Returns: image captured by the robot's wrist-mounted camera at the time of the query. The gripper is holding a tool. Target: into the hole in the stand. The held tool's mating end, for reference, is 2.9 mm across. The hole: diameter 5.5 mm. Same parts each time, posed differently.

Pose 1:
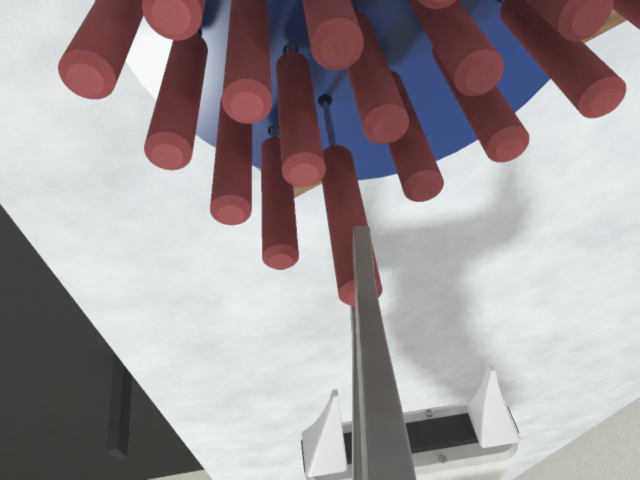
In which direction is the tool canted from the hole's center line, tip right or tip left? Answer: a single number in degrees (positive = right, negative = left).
0
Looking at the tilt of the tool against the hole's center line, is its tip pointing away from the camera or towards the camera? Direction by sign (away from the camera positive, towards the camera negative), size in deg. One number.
0
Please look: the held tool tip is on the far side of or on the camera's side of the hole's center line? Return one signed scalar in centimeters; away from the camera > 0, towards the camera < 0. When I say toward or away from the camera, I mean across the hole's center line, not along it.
-0.03
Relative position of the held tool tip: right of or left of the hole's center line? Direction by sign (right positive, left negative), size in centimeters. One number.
-0.02
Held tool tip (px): x=324, y=101
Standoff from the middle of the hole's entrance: 0.08 cm

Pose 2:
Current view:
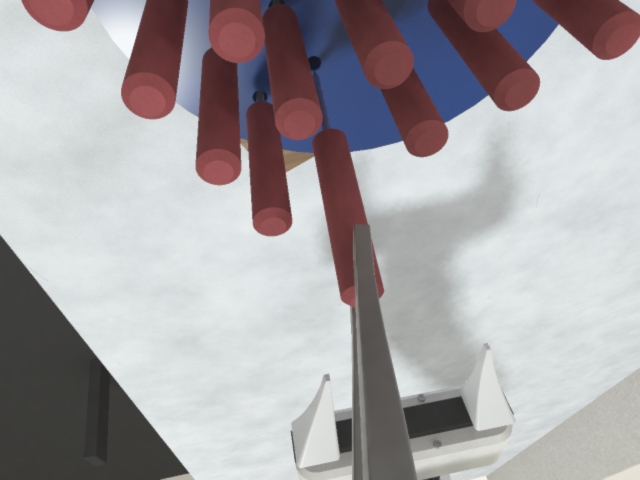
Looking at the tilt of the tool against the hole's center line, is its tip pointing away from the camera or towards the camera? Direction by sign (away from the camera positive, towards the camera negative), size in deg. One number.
-8
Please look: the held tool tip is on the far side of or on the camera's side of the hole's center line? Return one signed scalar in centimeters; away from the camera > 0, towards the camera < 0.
+0.18
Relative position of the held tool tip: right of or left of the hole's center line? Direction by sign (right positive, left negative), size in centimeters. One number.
-0.05
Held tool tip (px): x=314, y=71
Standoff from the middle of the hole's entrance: 0.23 cm

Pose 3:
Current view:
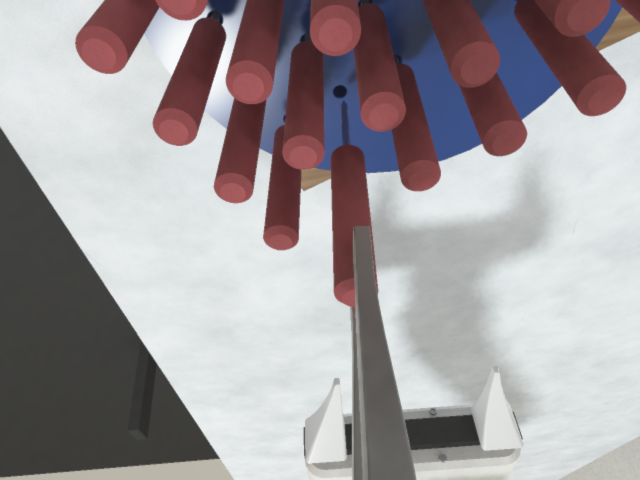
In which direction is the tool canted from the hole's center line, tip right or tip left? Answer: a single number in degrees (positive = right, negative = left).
0
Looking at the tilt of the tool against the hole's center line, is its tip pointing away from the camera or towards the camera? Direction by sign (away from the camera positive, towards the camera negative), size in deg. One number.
0
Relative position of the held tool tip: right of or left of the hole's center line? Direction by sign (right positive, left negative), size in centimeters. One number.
+0.12
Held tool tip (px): x=343, y=100
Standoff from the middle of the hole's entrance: 0.69 cm

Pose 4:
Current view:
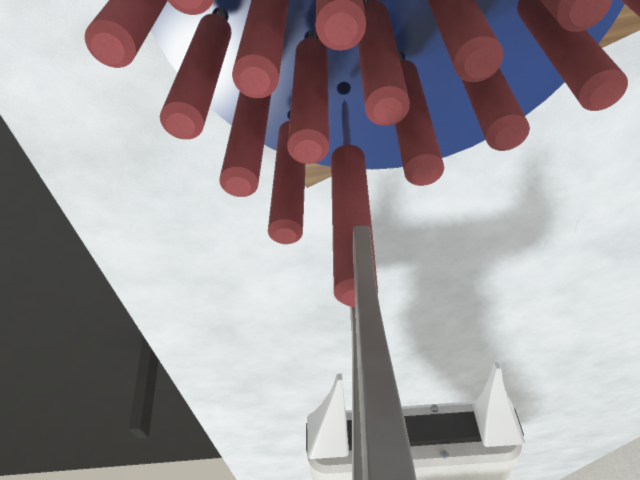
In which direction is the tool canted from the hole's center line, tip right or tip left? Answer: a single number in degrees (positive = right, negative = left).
0
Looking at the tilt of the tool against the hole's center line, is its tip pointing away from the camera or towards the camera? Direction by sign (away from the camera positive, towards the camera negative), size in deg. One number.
0
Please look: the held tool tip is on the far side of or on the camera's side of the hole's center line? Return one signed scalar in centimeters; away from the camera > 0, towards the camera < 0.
0.00
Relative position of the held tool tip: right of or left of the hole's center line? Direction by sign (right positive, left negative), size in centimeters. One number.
0.00
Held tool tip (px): x=344, y=100
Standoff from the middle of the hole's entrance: 0.93 cm

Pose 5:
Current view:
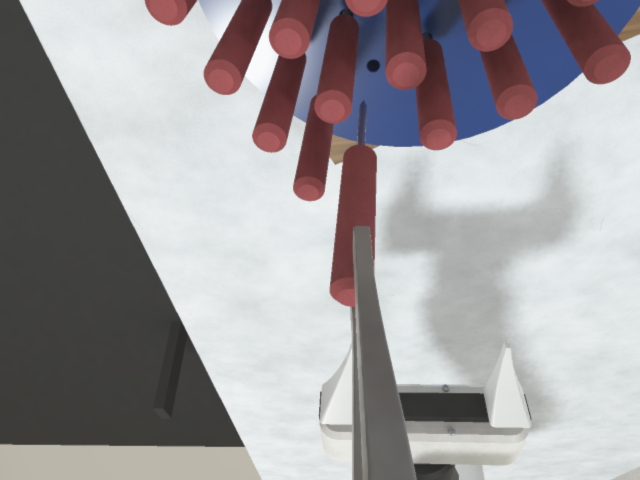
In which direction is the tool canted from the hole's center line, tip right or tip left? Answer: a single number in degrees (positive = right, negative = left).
0
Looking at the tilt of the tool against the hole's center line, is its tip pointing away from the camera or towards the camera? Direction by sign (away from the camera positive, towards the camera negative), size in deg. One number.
0
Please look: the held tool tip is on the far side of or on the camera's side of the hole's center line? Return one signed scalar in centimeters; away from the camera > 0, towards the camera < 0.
-0.02
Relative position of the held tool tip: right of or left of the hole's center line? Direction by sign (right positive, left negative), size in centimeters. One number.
-0.32
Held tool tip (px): x=363, y=100
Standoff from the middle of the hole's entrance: 2.94 cm

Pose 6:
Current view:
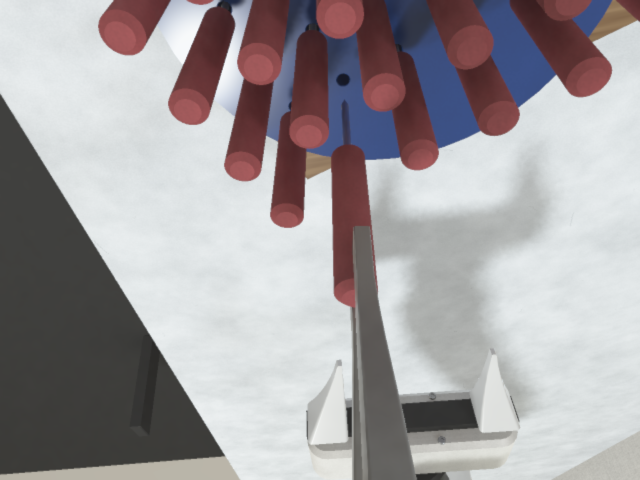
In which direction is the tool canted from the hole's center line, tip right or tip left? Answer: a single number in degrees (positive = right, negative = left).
0
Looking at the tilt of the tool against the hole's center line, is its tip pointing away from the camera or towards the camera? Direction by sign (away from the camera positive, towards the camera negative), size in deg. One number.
0
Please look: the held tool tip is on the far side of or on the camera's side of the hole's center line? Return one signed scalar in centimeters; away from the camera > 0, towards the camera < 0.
-0.11
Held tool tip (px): x=344, y=100
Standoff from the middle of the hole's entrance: 1.80 cm
